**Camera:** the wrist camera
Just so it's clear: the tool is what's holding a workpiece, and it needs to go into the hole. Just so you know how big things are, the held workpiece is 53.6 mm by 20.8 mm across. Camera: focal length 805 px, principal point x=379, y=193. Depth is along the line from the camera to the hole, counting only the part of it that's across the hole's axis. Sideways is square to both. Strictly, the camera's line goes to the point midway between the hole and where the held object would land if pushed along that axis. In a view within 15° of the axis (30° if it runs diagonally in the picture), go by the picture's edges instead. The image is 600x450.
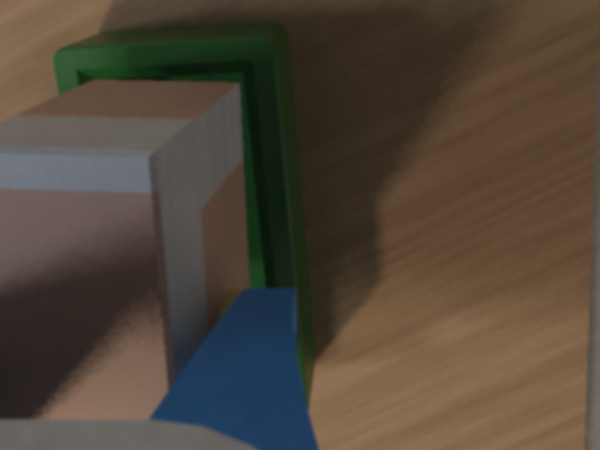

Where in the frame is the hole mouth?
x=189, y=251
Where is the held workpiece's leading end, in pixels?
x=181, y=256
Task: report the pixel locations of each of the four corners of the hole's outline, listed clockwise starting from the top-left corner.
x=91, y=82, x=241, y=74, x=275, y=398, x=145, y=404
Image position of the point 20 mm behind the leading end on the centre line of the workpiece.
x=133, y=317
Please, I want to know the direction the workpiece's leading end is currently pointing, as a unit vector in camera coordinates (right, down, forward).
[0.07, -0.32, 0.95]
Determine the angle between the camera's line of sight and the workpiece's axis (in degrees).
28.9
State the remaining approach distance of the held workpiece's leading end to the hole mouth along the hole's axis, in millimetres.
5.3 mm
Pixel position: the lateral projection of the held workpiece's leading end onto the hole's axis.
x=182, y=264
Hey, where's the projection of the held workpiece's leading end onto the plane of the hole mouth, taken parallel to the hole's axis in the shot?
x=188, y=243
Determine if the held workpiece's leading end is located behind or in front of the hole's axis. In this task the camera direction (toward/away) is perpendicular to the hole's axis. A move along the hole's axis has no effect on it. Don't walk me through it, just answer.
in front
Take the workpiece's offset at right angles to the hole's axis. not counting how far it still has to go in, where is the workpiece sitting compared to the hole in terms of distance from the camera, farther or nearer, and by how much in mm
nearer, 1.1 mm
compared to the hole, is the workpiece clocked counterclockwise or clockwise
clockwise
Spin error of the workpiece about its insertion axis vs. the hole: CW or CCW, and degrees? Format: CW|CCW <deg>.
CW 3.4
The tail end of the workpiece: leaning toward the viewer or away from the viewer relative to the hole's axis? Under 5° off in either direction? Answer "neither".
neither
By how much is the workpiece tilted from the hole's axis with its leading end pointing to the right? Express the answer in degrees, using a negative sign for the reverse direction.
3.6
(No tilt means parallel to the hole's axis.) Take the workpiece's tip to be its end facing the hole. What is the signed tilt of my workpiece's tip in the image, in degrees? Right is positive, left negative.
3.6°
